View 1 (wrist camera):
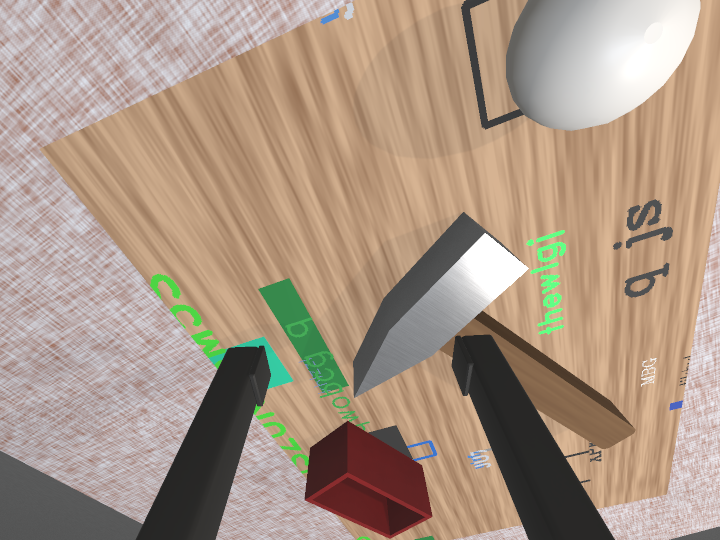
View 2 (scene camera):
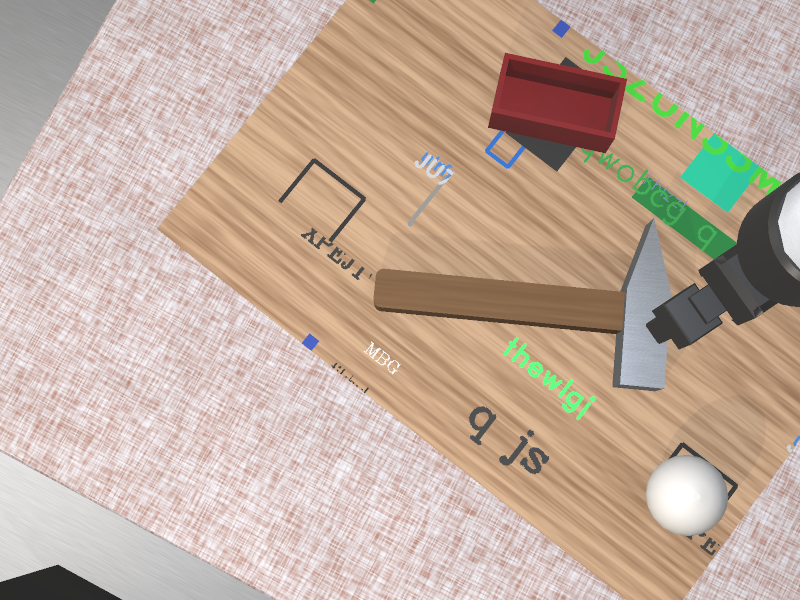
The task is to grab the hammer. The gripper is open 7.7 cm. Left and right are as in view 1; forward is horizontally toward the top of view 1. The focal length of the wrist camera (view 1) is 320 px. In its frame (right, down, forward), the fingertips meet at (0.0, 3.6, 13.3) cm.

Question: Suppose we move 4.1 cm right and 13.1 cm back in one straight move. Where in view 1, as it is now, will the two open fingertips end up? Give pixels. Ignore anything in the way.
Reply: (365, 518) and (490, 511)

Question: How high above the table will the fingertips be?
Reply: 6.7 cm

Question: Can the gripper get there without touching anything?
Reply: Yes.

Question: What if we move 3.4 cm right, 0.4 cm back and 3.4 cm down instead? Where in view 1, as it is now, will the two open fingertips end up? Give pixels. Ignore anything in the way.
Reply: (349, 316) and (497, 309)

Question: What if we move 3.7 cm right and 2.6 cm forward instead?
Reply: (358, 305) and (559, 295)

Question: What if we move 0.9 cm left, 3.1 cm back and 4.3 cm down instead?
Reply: (277, 347) and (409, 340)
